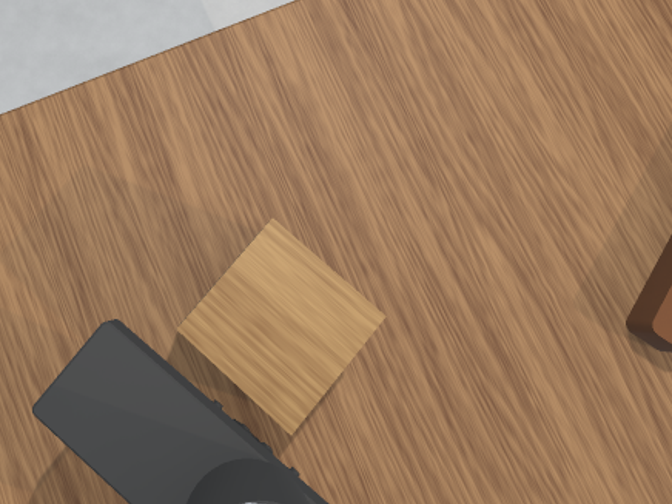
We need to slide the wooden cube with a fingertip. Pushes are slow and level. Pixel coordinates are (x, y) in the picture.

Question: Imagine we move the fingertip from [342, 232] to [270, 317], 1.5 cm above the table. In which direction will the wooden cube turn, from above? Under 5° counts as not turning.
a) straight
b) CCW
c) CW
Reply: a
